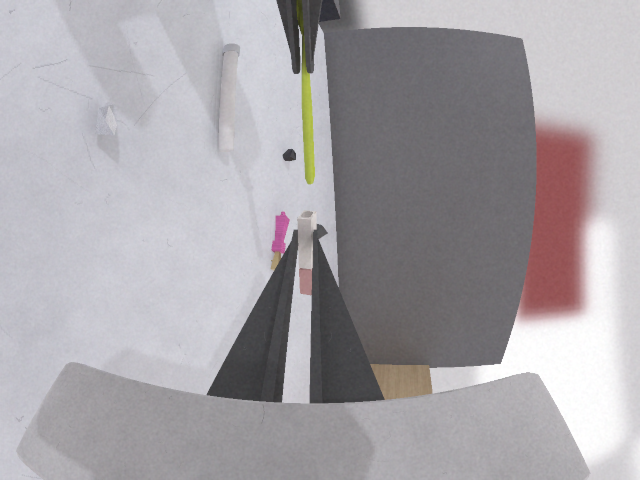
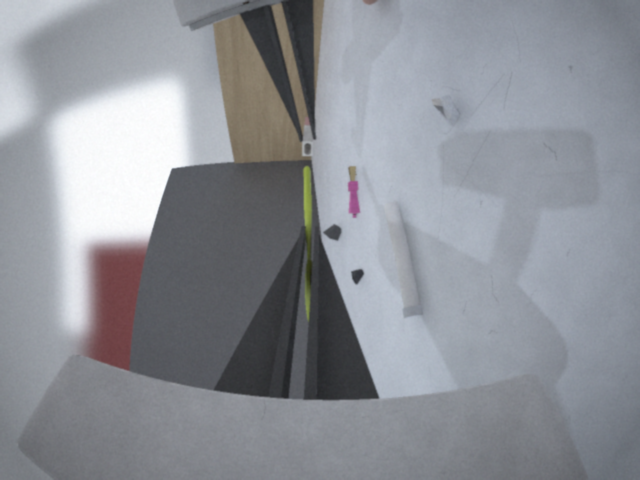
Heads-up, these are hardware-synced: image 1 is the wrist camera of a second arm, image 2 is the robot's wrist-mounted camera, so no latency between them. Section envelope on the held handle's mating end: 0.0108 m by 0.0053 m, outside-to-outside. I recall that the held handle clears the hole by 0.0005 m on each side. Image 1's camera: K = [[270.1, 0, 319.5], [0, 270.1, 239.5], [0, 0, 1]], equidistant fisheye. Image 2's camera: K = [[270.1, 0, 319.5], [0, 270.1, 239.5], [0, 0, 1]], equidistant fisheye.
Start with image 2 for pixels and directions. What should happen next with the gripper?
Tilt the held handle's tail end 3° left, pivoting on its leading end. Turn it 2° clockwise, as seen from its tail end. Move the held handle 10 mm towards the camera. Then slide it straight in.
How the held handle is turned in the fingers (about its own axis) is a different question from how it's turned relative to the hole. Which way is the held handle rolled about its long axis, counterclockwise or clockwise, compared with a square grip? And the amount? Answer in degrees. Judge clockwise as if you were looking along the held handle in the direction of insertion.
0°
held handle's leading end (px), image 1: (310, 183)
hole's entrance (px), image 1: (307, 214)
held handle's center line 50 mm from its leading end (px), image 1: (307, 105)
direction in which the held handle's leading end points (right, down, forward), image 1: [0.03, 0.91, 0.42]
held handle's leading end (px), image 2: (306, 169)
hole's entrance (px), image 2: (307, 149)
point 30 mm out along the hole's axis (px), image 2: (306, 167)
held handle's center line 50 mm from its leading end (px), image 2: (307, 209)
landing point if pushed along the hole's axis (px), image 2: (307, 158)
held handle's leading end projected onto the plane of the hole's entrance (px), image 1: (310, 209)
